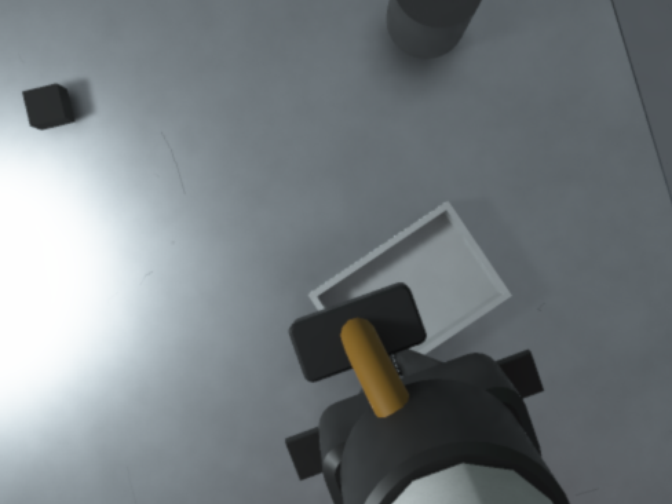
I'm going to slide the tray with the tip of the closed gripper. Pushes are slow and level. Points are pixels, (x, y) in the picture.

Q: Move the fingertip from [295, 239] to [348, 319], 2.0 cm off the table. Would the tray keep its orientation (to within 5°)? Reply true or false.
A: false
